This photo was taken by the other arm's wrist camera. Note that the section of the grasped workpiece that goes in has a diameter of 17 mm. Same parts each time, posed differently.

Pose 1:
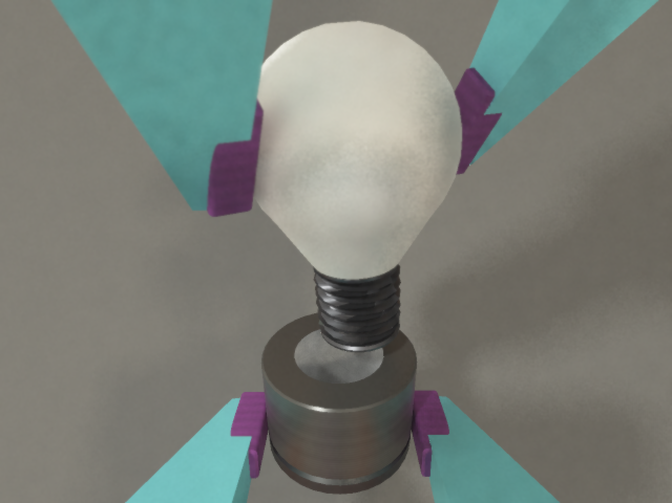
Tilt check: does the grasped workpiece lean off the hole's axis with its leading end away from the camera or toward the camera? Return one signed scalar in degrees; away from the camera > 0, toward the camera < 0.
2
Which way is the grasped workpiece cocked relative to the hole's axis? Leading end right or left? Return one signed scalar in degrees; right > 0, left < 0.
3
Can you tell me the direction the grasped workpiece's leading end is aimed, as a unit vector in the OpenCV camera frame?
[0.07, 0.88, 0.46]

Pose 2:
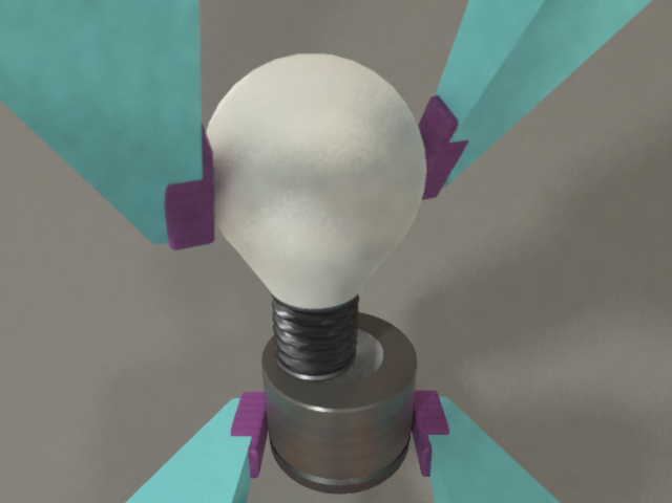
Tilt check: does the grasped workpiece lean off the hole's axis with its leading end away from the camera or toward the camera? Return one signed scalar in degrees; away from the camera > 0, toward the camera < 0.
0
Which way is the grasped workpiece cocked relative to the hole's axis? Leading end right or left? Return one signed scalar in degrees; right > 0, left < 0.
-2
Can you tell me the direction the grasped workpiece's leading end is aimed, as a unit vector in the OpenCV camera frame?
[-0.02, 0.90, 0.44]

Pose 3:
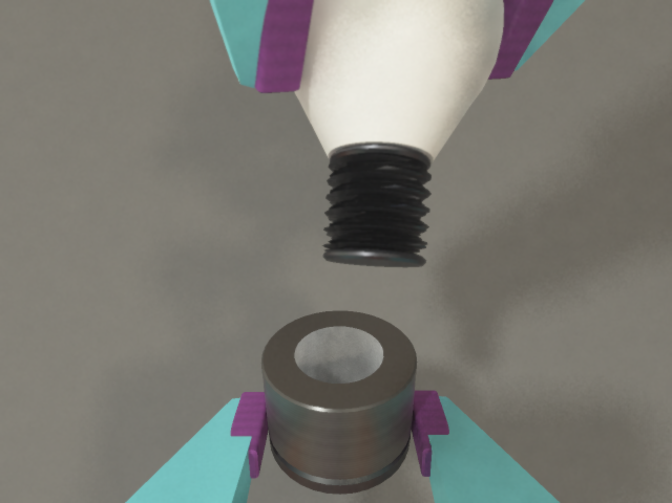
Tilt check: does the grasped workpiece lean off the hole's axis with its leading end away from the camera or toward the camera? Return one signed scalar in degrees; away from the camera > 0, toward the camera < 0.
-31
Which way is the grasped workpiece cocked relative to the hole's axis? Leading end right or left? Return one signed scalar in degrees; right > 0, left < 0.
-3
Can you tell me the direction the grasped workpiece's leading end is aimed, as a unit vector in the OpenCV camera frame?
[-0.07, 0.99, -0.09]

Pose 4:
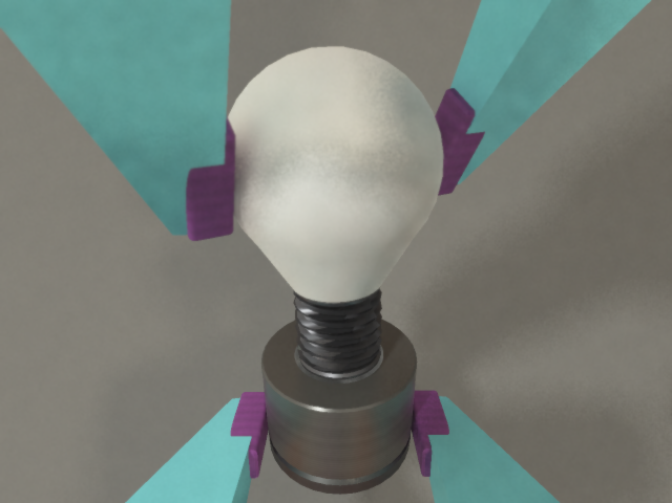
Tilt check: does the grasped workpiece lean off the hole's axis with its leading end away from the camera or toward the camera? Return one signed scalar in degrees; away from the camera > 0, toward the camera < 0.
-3
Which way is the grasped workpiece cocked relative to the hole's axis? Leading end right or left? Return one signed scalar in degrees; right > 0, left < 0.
2
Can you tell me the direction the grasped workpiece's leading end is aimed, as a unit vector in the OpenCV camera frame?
[0.04, 0.92, 0.39]

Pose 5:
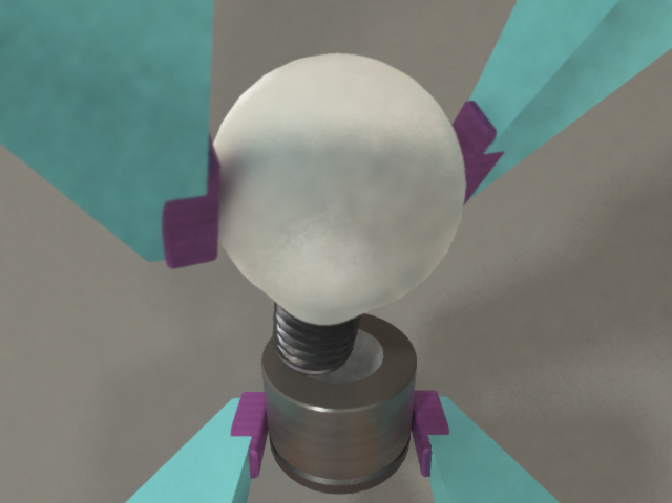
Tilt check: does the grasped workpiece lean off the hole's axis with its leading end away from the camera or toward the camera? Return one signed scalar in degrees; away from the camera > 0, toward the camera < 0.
18
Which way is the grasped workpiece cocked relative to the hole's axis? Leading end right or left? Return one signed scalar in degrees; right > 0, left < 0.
-7
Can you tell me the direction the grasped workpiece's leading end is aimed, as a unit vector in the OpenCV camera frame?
[-0.13, 0.72, 0.68]

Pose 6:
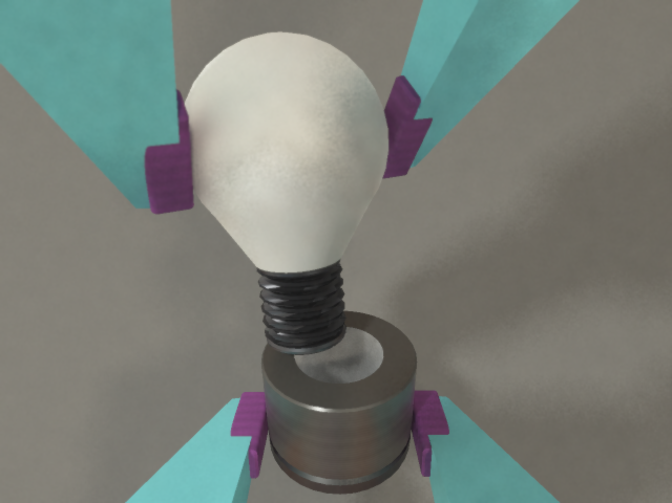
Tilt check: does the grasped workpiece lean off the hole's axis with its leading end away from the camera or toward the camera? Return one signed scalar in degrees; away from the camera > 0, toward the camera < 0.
-9
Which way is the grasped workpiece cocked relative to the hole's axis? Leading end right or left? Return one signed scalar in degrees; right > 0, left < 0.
3
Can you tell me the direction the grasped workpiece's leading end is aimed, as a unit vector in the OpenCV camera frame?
[0.07, 0.95, 0.30]

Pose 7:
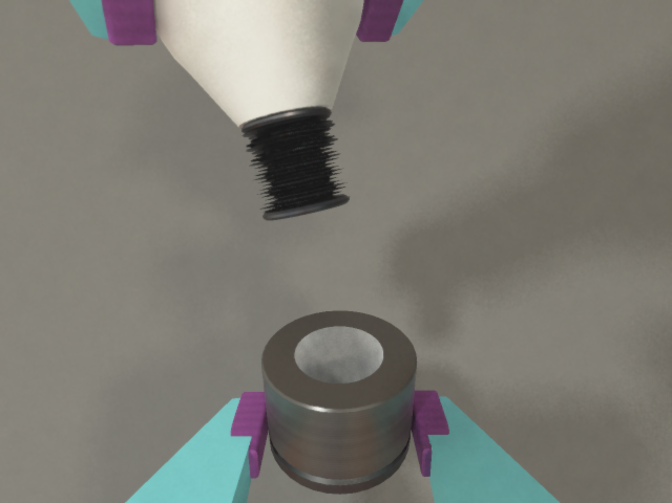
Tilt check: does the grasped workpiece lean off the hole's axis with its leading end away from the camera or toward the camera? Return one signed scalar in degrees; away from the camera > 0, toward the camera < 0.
-16
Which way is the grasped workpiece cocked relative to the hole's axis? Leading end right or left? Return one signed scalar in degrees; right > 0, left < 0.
11
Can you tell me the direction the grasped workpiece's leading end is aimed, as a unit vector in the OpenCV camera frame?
[0.21, 0.96, 0.17]

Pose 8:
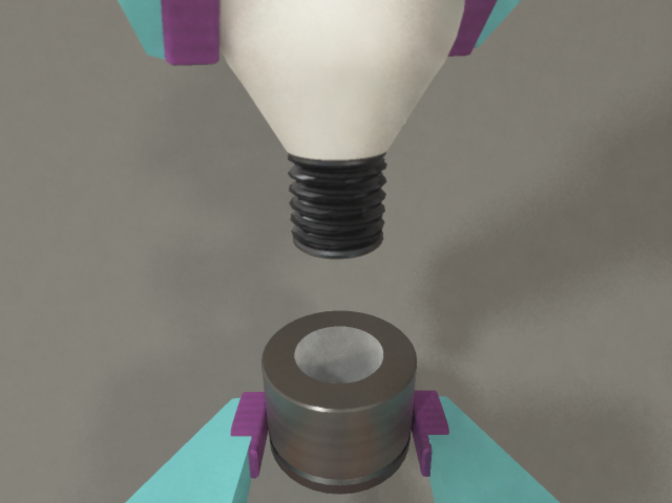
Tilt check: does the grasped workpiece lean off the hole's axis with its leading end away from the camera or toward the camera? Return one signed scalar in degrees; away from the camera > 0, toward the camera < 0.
0
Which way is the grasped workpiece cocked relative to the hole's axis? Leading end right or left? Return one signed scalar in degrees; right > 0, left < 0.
0
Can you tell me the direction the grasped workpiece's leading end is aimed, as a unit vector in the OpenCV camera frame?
[0.01, 0.90, 0.44]
